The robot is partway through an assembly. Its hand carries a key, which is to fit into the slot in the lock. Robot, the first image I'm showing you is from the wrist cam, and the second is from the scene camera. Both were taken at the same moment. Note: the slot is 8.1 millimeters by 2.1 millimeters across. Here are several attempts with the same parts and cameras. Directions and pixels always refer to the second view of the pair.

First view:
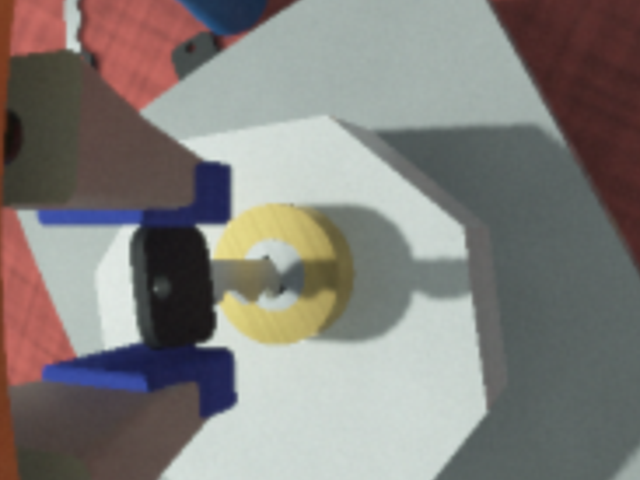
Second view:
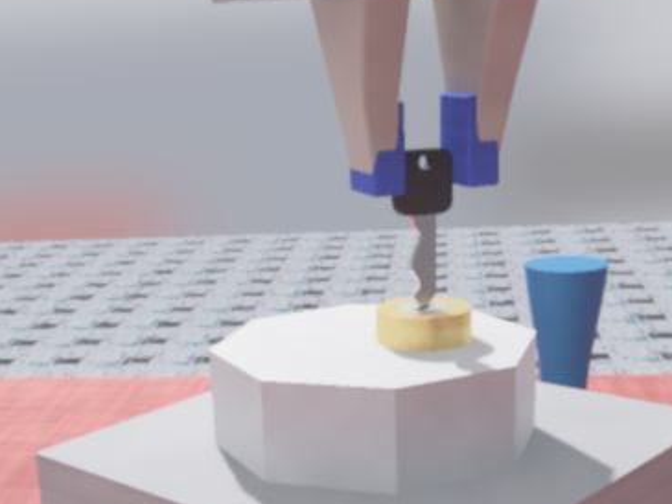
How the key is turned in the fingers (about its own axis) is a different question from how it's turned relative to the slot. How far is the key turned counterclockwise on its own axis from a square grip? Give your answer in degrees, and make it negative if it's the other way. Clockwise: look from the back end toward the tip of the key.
8
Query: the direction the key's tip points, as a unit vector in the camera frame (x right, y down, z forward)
[0.04, 0.98, 0.20]

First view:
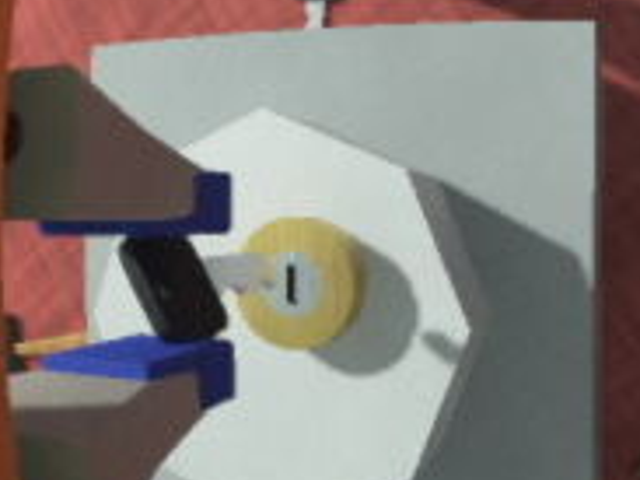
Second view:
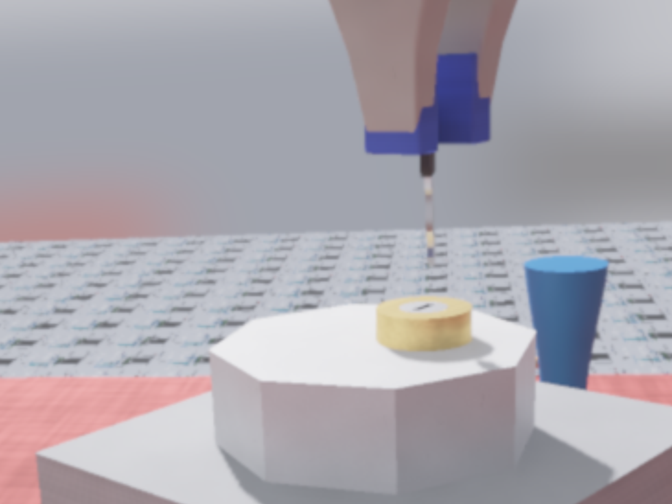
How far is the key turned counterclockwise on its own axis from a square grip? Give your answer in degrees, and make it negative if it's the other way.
31
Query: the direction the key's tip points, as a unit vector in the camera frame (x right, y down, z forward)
[0.09, 0.96, 0.26]

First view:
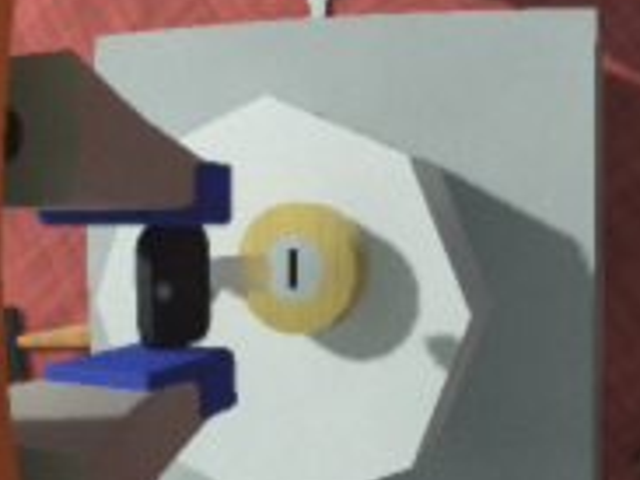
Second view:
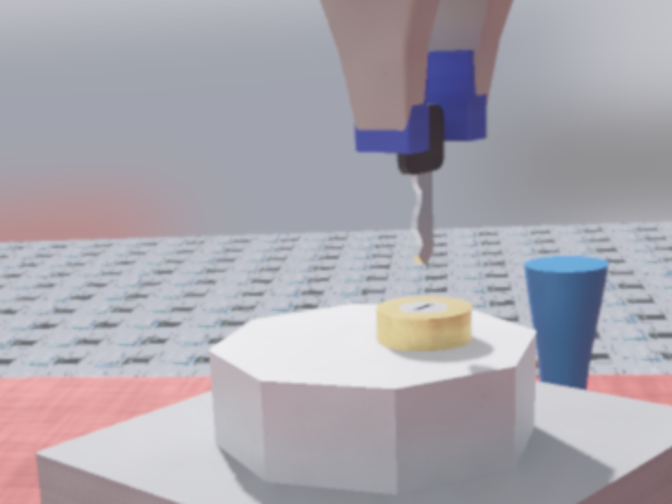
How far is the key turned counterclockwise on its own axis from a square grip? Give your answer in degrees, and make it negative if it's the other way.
0
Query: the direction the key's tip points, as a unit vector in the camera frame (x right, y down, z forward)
[0.07, 0.96, 0.27]

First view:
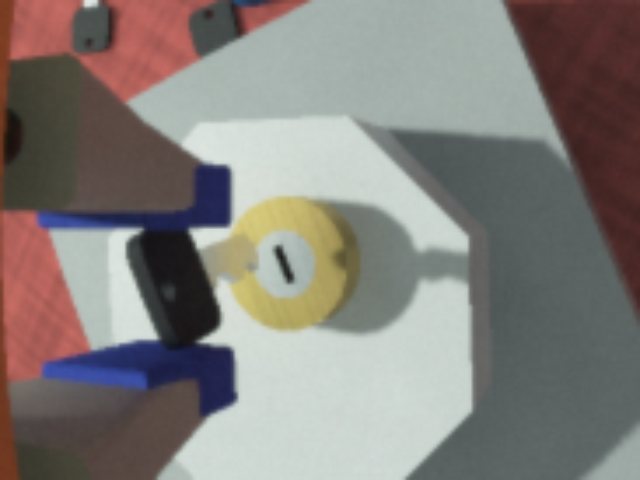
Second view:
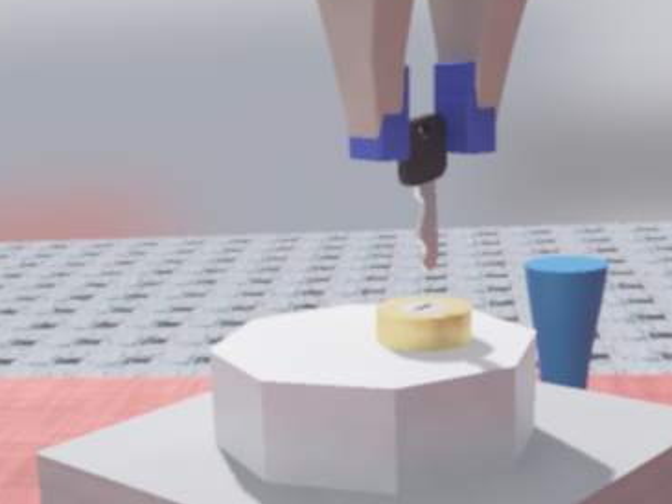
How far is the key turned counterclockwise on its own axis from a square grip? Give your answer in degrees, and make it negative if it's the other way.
21
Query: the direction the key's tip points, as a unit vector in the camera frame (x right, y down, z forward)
[0.12, 0.93, 0.36]
